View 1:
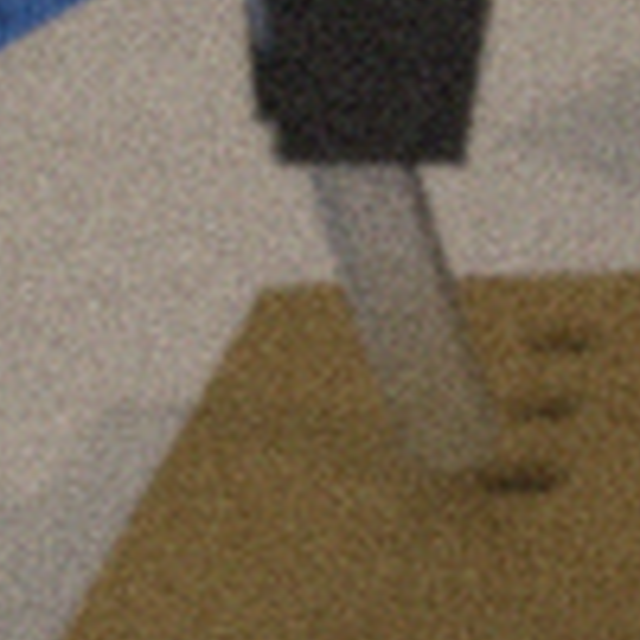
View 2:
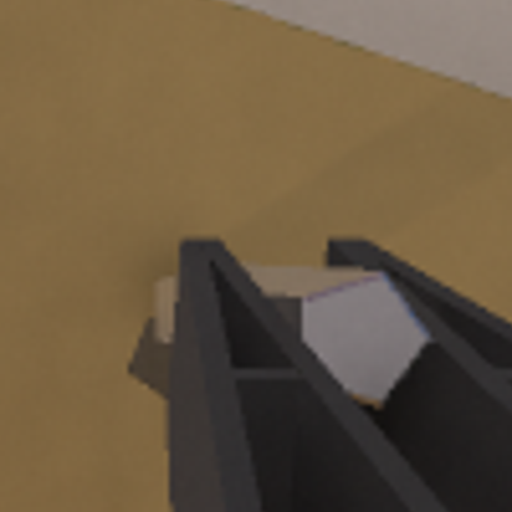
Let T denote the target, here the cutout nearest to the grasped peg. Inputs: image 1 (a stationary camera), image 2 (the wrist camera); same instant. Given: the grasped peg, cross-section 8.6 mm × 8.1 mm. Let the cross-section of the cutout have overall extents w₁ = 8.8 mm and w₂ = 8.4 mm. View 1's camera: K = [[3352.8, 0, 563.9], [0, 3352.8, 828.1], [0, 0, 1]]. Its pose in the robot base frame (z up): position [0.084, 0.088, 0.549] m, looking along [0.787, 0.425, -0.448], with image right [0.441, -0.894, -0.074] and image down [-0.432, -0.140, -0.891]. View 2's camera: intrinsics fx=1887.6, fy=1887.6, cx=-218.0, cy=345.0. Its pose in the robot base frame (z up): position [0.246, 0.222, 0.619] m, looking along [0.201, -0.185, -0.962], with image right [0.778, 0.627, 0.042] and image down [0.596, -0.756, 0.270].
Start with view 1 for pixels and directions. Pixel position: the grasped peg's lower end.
[456, 451]
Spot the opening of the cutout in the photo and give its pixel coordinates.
[522, 476]
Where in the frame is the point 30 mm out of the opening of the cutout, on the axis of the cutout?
[492, 113]
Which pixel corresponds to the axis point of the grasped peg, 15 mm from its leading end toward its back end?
[401, 287]
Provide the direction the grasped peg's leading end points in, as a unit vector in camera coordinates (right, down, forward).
[0.27, 0.80, 0.53]
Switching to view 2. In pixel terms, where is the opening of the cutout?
[174, 356]
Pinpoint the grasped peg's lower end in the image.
[196, 309]
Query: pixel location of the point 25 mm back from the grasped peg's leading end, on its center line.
[257, 320]
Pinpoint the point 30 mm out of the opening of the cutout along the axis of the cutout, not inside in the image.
[267, 463]
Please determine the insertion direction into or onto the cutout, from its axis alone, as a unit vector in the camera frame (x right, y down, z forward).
[-0.04, -0.27, 0.96]
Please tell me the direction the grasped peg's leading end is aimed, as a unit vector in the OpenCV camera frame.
[0.03, -0.05, 1.00]
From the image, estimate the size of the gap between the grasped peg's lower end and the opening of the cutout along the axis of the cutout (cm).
0.25
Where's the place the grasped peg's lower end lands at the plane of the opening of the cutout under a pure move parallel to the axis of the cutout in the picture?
[189, 302]
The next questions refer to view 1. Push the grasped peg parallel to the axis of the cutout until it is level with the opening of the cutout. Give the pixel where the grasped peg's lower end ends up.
[458, 480]
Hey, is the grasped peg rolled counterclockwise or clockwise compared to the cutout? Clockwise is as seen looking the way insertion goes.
Counterclockwise
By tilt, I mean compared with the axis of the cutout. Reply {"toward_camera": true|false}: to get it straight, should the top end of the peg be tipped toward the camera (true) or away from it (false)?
{"toward_camera": false}
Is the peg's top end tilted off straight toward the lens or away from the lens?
Toward the lens, 6.2 degrees.
